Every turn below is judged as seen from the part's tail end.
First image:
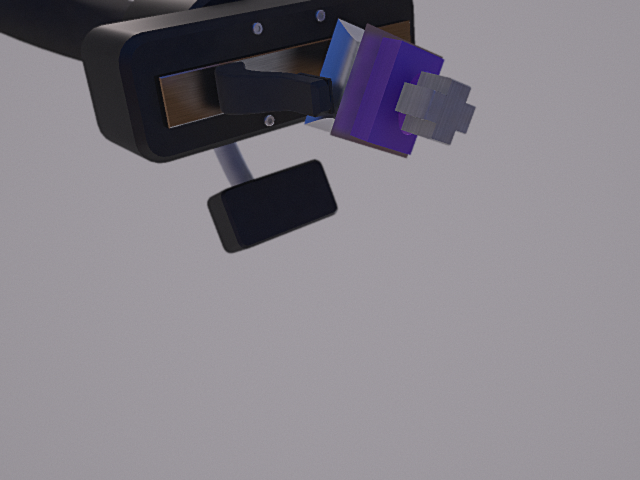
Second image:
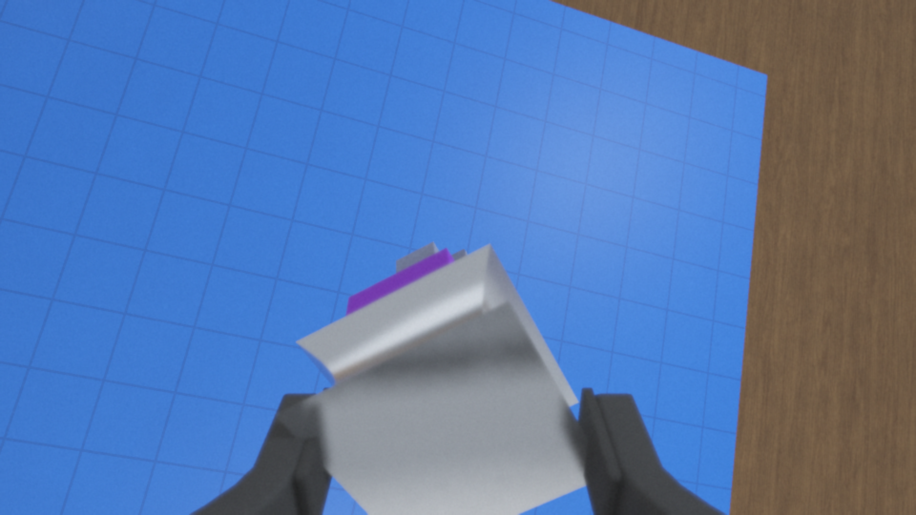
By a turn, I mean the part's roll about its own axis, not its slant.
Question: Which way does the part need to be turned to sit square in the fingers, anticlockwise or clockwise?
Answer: clockwise
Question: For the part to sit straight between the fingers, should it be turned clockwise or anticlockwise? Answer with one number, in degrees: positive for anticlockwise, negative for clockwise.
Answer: -28
